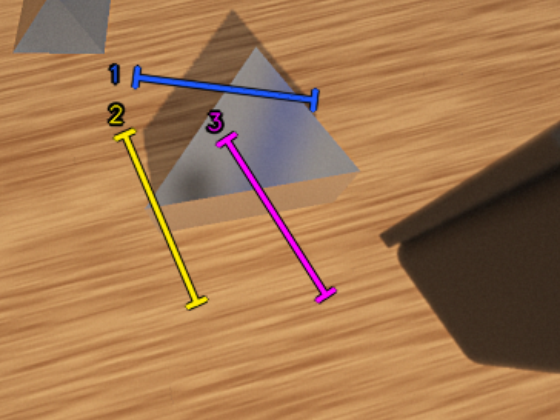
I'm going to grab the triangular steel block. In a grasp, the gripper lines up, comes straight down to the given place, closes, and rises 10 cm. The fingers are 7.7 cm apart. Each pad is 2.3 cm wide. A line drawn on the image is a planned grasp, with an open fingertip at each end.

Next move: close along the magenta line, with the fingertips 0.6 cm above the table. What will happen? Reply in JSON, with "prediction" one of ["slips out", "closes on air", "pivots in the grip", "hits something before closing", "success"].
{"prediction": "hits something before closing"}
